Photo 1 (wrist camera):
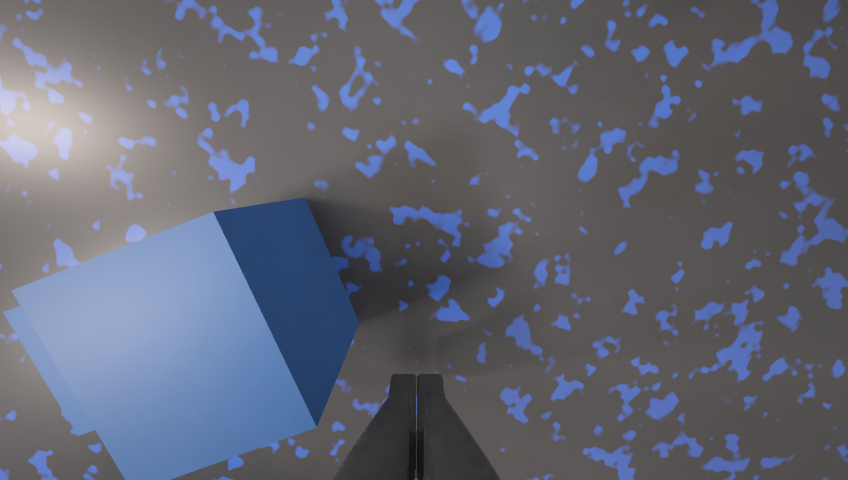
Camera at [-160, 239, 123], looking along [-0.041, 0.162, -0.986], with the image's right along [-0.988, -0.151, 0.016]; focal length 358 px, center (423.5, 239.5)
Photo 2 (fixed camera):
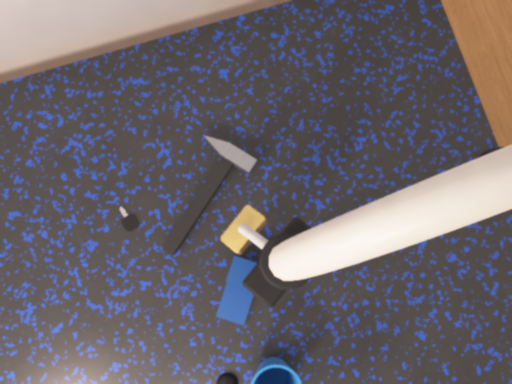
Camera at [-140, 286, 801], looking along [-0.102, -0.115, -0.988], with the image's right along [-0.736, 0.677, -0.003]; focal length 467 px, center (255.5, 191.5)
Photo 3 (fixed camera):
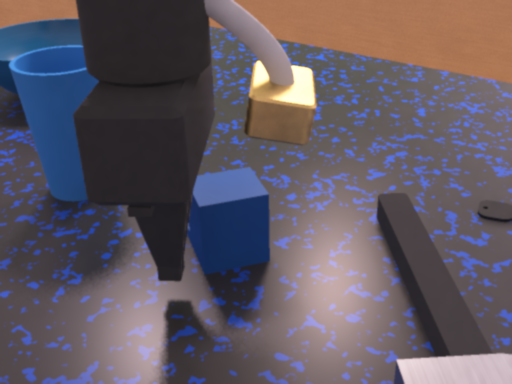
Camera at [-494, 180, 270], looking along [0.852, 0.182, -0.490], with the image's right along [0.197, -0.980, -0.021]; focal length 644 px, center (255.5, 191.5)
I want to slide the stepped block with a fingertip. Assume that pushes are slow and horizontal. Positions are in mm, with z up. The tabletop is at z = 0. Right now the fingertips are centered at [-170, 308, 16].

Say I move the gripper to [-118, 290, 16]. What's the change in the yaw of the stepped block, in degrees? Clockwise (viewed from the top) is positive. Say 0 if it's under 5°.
-18

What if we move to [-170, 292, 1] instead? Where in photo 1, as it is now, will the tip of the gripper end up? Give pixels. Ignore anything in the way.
[423, 331]

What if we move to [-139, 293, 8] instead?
[333, 328]

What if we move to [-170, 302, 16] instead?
[419, 380]

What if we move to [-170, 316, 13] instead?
[413, 410]
